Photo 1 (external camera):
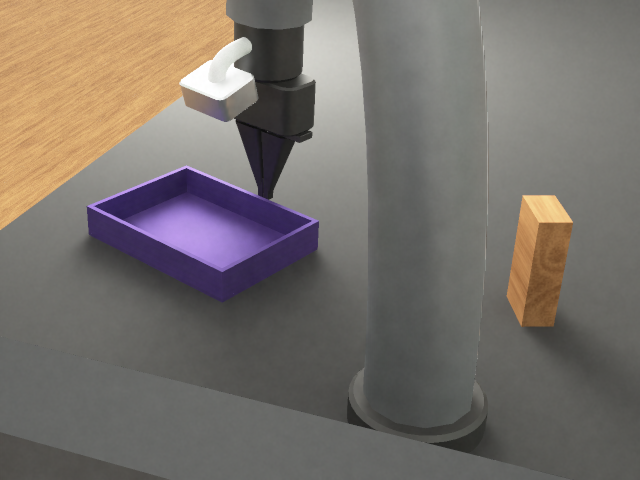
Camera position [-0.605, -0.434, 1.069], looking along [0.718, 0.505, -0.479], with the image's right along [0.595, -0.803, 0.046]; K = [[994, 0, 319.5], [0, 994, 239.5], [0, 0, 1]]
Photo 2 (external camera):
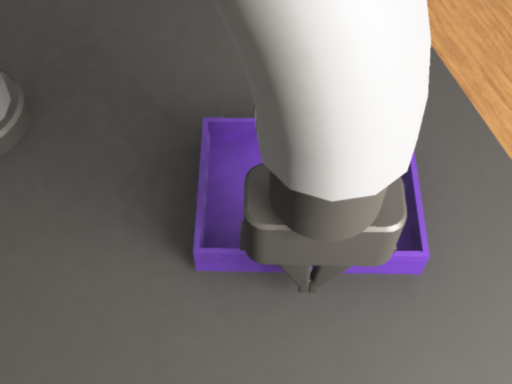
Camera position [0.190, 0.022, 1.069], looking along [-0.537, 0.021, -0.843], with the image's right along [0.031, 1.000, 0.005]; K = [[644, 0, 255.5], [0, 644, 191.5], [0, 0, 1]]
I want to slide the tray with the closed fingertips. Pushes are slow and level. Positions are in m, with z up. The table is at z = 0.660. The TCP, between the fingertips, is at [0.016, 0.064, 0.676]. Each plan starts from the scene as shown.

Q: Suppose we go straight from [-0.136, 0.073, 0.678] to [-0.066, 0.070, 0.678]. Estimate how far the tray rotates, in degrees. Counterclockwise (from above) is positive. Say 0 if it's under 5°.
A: 0

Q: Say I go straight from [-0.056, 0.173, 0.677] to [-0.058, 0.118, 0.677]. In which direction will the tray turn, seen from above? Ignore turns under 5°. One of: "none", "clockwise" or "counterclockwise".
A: none

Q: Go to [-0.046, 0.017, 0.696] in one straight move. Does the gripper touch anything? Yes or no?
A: Yes
